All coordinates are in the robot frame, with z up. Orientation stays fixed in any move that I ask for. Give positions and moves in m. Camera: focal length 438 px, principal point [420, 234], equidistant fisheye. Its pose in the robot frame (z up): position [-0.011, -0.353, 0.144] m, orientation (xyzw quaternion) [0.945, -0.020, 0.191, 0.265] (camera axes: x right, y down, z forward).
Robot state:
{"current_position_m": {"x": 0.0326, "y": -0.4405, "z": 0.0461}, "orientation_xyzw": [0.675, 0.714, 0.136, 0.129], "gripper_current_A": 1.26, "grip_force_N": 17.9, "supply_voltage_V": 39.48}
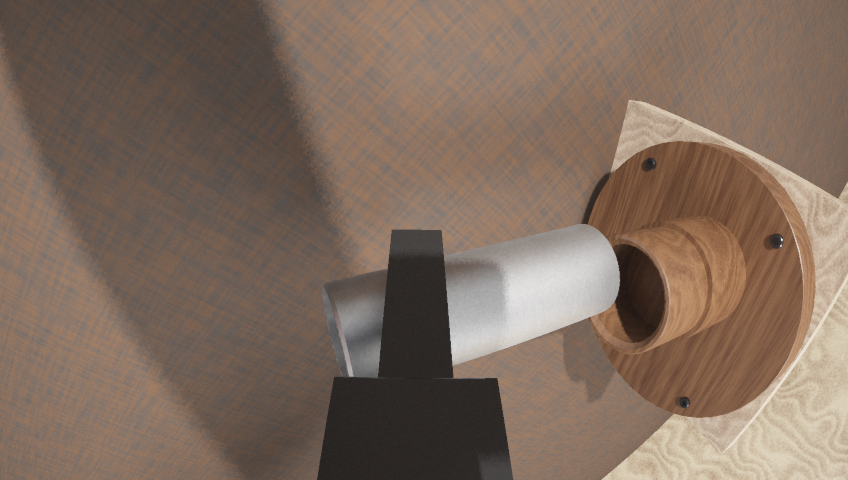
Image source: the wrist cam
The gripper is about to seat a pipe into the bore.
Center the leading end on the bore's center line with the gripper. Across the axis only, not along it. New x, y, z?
{"x": 0.0326, "y": -0.4405, "z": 0.0633}

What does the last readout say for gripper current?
1.26 A

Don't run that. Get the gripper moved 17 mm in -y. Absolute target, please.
{"x": 0.0326, "y": -0.4575, "z": 0.0461}
